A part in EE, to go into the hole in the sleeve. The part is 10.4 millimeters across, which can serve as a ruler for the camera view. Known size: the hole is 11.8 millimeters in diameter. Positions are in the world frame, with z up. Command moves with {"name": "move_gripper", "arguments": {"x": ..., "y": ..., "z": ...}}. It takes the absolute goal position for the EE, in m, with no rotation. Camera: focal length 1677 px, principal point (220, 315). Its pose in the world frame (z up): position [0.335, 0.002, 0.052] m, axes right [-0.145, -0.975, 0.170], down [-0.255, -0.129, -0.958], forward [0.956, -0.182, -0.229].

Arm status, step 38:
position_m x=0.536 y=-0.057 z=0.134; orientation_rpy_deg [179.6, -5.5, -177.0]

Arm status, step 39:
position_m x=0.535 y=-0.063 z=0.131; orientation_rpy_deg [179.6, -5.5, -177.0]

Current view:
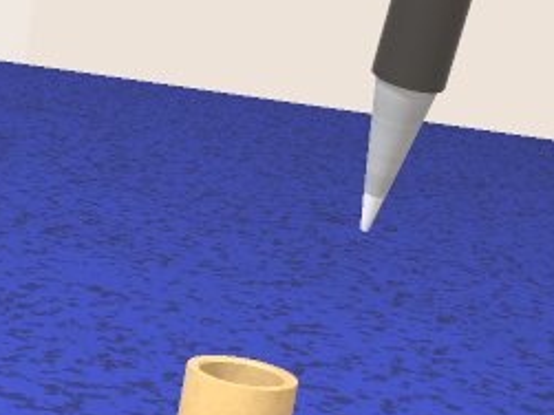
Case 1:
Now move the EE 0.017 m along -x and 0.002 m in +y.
{"name": "move_gripper", "arguments": {"x": 0.518, "y": -0.061, "z": 0.131}}
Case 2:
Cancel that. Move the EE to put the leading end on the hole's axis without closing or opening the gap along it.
{"name": "move_gripper", "arguments": {"x": 0.526, "y": -0.047, "z": 0.131}}
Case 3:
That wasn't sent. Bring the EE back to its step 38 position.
{"name": "move_gripper", "arguments": {"x": 0.536, "y": -0.057, "z": 0.134}}
